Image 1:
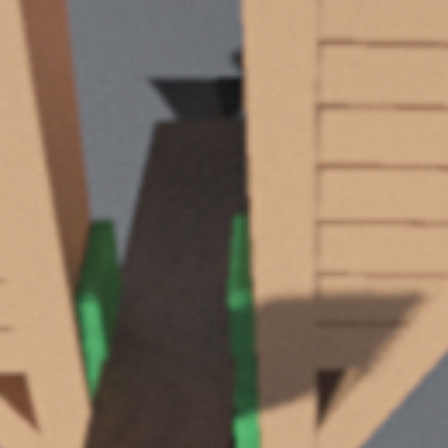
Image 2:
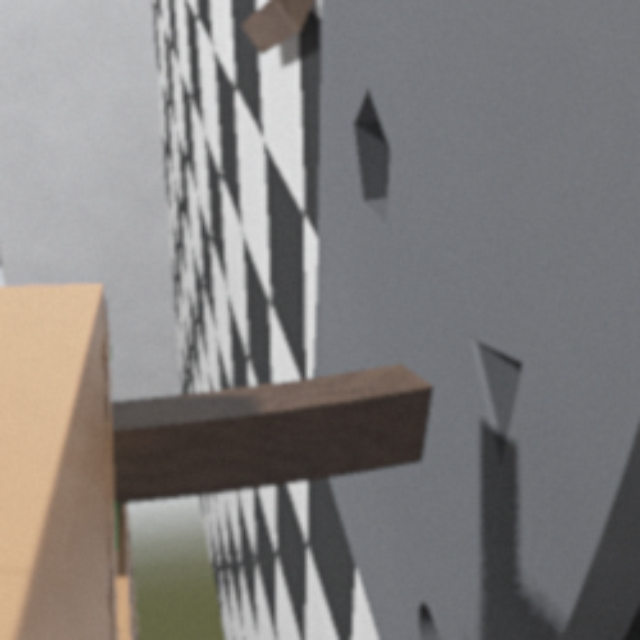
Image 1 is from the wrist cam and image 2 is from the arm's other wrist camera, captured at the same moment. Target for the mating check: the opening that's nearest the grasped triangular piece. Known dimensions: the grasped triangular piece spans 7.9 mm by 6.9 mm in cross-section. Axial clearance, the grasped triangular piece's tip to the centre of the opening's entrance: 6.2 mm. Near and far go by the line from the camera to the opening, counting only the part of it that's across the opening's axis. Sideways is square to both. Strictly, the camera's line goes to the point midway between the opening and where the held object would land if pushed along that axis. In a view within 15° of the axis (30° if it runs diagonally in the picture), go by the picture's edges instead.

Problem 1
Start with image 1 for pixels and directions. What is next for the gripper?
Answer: It's lined up and straight, so slide it straight in.
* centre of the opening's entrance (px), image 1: (214,109)
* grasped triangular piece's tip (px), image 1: (208,145)
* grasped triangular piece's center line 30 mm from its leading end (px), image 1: (171,388)
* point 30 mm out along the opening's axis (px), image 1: (180,327)
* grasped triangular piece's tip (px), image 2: (418,404)
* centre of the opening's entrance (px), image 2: (497,388)
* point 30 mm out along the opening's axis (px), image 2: (88,447)
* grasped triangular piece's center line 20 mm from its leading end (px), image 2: (143,442)
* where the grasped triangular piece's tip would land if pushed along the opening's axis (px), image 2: (497,388)
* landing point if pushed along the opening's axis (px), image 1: (214,109)
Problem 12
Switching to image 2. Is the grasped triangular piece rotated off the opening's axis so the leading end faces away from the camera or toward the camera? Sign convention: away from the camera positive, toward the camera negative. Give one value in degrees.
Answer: 0.0
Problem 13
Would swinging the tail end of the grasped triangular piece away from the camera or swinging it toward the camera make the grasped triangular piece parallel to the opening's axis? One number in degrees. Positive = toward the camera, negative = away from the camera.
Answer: 0.0
